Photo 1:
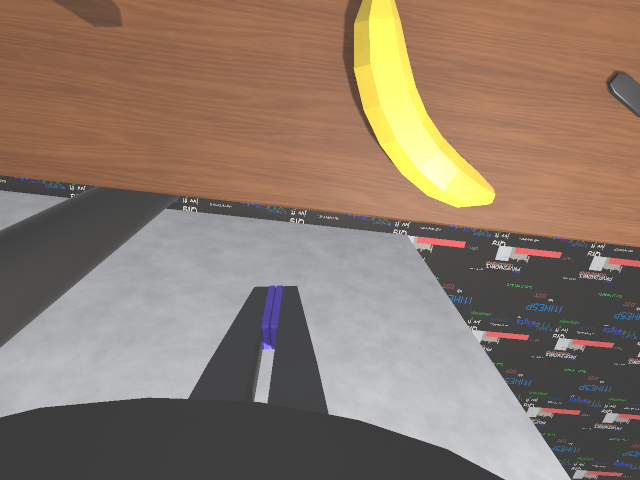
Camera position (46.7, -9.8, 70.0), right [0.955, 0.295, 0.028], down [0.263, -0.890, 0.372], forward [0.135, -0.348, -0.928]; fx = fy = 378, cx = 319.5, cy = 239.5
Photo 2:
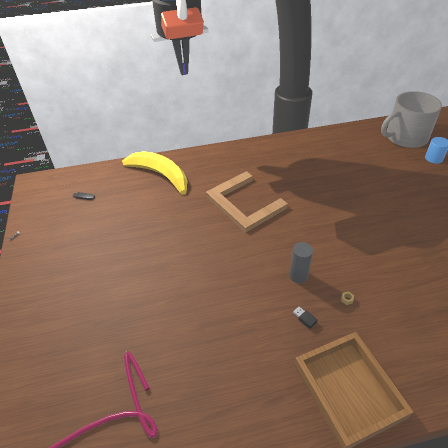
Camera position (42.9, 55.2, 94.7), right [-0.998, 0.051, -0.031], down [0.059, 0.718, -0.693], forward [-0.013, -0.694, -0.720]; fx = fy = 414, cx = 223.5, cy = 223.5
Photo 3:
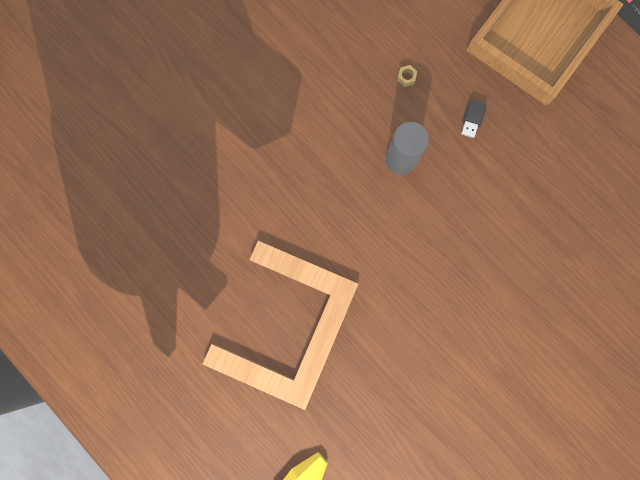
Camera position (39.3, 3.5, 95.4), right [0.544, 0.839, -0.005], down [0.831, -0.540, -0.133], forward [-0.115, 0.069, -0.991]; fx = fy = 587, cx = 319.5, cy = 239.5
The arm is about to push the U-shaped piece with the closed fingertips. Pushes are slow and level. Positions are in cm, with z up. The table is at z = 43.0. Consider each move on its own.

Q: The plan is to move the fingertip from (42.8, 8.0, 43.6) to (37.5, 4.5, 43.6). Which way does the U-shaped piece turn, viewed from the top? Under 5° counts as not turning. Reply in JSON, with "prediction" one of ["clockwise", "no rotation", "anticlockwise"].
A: {"prediction": "anticlockwise"}

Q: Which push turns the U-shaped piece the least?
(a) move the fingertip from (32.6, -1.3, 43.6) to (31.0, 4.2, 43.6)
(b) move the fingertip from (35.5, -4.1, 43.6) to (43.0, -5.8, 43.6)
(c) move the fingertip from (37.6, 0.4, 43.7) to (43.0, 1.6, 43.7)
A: (c)

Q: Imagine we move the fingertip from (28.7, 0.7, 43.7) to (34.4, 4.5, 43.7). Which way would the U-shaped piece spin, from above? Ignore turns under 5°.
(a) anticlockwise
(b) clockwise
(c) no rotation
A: b
